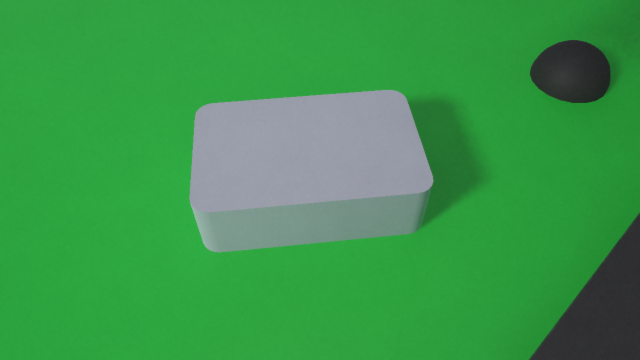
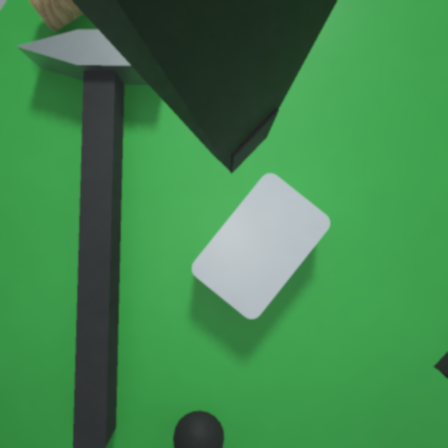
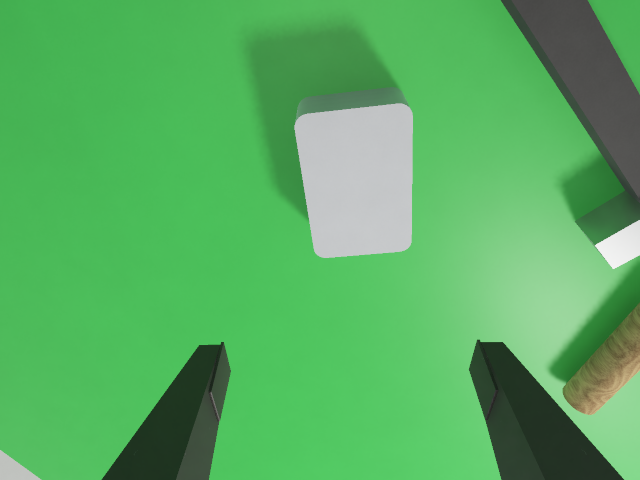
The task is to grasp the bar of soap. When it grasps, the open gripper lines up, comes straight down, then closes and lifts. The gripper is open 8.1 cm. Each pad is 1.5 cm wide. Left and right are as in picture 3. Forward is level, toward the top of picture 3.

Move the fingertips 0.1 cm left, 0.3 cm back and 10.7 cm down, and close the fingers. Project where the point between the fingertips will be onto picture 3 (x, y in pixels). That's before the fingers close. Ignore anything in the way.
(339, 198)

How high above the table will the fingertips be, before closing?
0.7 cm

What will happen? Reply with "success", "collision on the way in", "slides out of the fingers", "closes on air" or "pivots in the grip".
success
